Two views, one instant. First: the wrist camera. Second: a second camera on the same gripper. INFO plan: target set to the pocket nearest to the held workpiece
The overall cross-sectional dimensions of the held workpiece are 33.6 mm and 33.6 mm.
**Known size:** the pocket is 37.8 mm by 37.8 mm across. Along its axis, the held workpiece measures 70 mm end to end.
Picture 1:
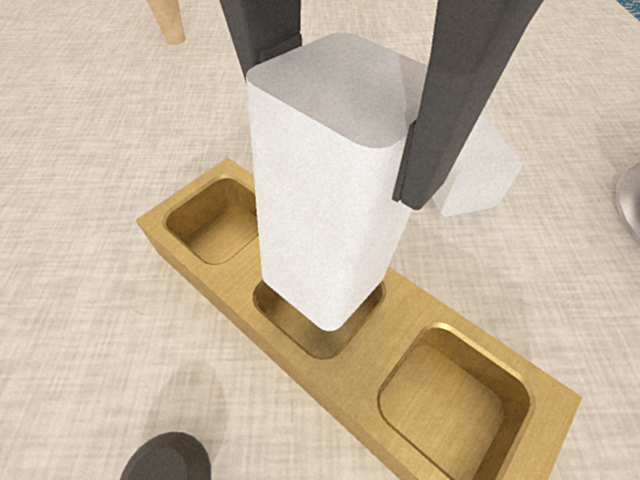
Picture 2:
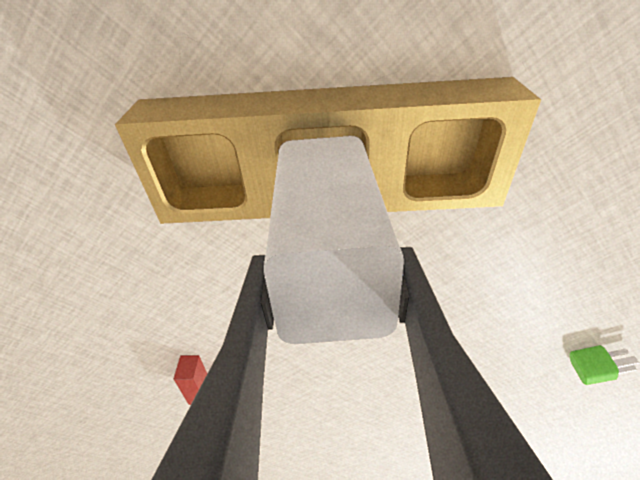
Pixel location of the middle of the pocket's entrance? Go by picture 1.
(319, 292)
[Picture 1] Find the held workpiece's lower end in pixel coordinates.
(324, 272)
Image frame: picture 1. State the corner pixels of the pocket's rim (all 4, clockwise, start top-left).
(247, 297), (315, 234), (390, 287), (325, 365)
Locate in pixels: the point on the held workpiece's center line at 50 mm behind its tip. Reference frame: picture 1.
(343, 160)
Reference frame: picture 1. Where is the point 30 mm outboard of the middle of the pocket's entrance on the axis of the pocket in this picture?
(319, 247)
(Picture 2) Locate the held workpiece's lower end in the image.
(323, 177)
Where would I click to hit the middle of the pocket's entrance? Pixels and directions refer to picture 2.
(323, 170)
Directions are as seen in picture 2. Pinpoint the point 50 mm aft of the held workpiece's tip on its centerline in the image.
(330, 252)
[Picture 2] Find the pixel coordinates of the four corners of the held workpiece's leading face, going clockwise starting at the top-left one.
(277, 141), (363, 135), (362, 208), (287, 214)
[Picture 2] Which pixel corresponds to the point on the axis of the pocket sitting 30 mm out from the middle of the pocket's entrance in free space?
(324, 211)
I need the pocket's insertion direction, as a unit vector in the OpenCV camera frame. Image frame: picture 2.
[-0.01, -0.67, 0.74]
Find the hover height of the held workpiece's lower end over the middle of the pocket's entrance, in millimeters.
10.6 mm
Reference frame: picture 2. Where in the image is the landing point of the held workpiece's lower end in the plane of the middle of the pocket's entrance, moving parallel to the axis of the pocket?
(322, 164)
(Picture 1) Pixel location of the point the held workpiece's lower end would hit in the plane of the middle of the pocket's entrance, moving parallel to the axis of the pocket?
(324, 286)
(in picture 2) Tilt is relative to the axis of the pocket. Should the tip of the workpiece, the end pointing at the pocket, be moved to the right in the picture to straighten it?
Yes
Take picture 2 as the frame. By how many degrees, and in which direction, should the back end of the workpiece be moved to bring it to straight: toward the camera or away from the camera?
6°, away from the camera
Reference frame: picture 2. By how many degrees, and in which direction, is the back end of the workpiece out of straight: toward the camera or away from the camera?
6°, toward the camera
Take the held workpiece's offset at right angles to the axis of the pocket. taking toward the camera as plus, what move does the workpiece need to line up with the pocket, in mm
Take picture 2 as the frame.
-2.8 mm
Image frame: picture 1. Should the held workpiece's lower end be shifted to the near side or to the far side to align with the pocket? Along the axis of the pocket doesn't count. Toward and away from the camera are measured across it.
near side
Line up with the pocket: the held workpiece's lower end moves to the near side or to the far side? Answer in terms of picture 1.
near side
